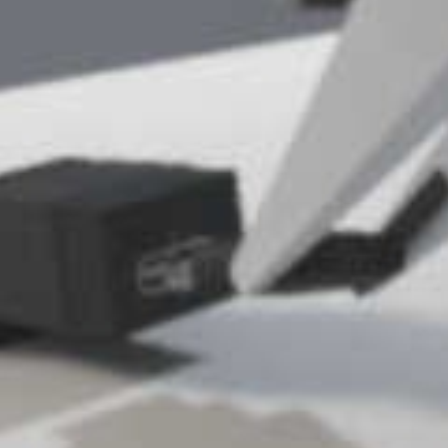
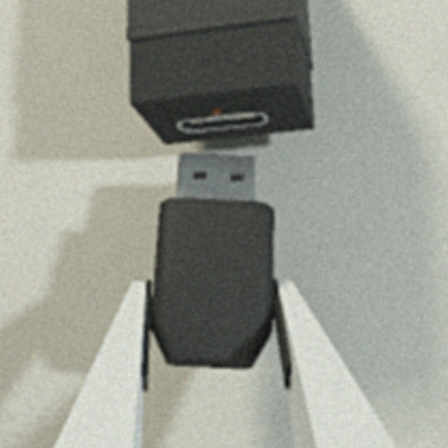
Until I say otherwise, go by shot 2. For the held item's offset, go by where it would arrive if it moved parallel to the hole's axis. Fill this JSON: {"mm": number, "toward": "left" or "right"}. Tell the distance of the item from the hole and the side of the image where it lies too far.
{"mm": 0.9, "toward": "left"}
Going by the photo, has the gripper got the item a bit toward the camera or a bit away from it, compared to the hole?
A bit away from the camera, 1.3 mm.
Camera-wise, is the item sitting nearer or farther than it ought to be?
farther
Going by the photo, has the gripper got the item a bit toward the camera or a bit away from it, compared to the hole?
A bit away from the camera, 1.3 mm.
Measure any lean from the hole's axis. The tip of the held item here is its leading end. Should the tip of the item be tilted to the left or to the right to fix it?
The tip should be tilted to the left.
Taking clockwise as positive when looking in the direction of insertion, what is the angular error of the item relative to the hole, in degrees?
15°
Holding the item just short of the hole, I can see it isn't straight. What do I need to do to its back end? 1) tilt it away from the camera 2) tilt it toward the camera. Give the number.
1
